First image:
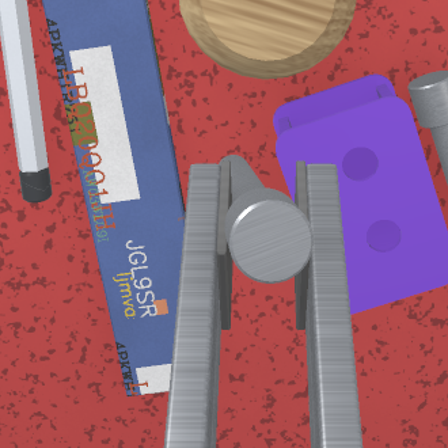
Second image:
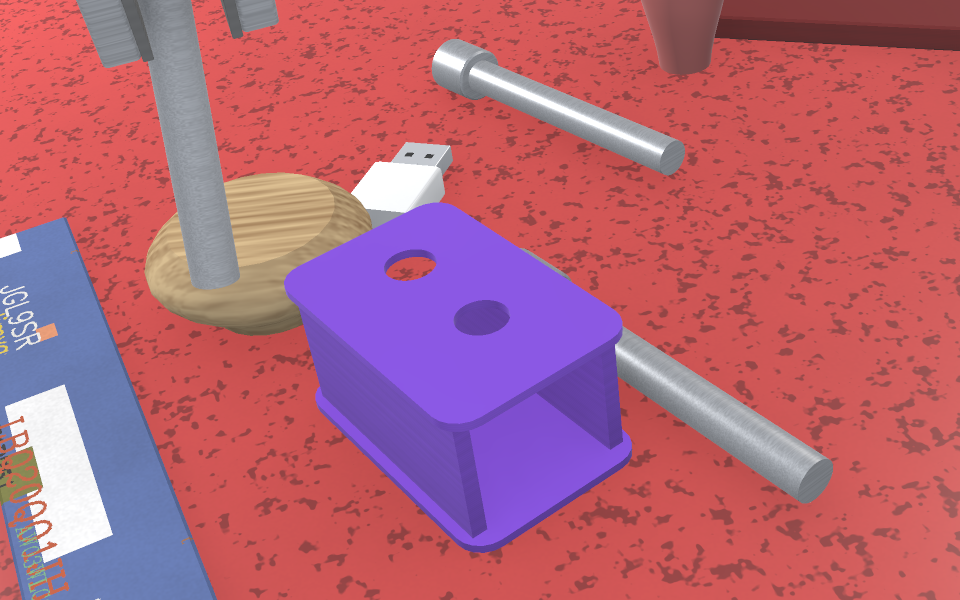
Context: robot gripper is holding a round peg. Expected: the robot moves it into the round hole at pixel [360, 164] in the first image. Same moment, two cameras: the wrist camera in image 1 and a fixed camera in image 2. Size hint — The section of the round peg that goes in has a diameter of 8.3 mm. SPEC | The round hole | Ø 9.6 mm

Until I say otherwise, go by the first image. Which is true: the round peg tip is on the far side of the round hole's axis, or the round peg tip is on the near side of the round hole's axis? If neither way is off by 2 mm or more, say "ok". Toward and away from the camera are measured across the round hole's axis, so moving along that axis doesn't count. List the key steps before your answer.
The first image: tip at (233, 170), round hole at (360, 164)
The second image: tip at (215, 279), round hole at (410, 264)
Let g be the gap along the axis, d the offset away from the first image's camera, and s the offset to the right in the first image
s ≈ -32.9 mm
In the first image it looks -10.2 mm out along the axis: 0.34 g + 0.92 d + 0.21 s = -10.2
In the second image it looks 4.0 mm out along the axis: 0.82 g - 0.54 d + 0.17 s = 4.0
Solving: g = 7.5 mm, d = -6.4 mm
Answer: near side

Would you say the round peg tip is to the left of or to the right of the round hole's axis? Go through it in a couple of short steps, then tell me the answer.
Tip at (233, 170), round hole at (360, 164)
Gap along the axis ≈ 7.6 mm
Pushed straight in, it lands at (233, 161)
Its miss has a component of 124.2 px left
Scale that way ≈ 3.77 px/mm
Offset = 124.2 / 3.77 = 32.9 mm
Answer: left

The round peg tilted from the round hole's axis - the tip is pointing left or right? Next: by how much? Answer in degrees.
left, 8°

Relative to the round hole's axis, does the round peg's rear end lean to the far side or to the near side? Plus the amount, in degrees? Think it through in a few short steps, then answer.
Tip at (233, 170)
50 mm back along its center line: (252, 206)
If it were straight, that would be at (226, 253)
The difference has a component of 39.9 px to the near side
At about 4.77 px/mm, that's 39.9 / 4.77 = 8.4 mm
Its rear end leans asin(8.4 / 50) = 10° that way, so its tip points to the far side
Answer: near side, 10°
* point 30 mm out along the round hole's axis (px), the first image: (376, 205)
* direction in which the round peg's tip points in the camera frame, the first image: [-0.11, -0.08, 0.99]
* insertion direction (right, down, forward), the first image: [-0.01, -0.27, 0.96]
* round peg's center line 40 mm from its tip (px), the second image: (173, 50)
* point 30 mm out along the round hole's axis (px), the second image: (381, 118)
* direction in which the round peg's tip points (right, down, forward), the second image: [0.08, 0.90, 0.42]
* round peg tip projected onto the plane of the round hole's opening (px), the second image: (226, 314)

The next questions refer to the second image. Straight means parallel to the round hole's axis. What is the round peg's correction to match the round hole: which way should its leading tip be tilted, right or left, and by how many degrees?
Right, 5 degrees

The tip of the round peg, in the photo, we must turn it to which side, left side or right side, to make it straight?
right
